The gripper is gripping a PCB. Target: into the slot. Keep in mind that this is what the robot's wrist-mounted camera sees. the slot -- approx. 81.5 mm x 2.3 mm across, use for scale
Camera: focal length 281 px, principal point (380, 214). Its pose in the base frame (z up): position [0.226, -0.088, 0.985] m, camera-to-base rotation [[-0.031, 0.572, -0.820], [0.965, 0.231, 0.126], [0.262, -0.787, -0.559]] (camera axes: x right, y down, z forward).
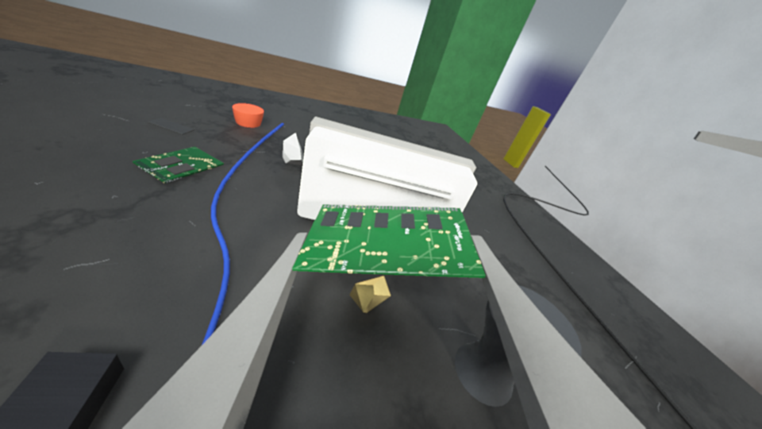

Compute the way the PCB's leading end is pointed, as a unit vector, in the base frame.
[-1.00, 0.04, -0.06]
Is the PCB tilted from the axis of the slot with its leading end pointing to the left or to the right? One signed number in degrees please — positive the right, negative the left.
1
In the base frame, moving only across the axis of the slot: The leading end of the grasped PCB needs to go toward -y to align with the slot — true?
Yes
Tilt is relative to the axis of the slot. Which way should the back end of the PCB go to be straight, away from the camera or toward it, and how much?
Away from the camera, 4 degrees.
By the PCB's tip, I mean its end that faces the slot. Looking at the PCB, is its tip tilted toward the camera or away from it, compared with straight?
away
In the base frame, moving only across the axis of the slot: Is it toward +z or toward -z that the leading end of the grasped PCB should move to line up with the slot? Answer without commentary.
+z
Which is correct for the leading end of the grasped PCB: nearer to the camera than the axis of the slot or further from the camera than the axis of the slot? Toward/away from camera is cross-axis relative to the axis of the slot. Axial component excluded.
Further
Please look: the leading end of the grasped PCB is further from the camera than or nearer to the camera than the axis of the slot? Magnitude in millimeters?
7.6 mm further
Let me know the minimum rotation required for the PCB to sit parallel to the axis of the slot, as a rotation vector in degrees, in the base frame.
[0, 3, 2]
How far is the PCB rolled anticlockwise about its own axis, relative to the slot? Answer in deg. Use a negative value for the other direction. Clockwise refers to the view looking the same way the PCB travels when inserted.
15
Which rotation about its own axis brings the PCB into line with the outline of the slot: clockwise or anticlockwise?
Clockwise
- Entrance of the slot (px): (390, 179)
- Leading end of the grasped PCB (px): (390, 206)
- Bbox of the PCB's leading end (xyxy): [325, 204, 456, 209]
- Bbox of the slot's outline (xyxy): [328, 161, 449, 196]
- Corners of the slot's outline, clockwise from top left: (328, 161), (449, 193), (448, 196), (328, 165)
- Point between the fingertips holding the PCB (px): (388, 236)
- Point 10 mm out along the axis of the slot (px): (390, 187)
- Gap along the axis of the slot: 19.9 mm
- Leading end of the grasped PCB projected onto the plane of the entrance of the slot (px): (390, 189)
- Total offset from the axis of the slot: 7.6 mm
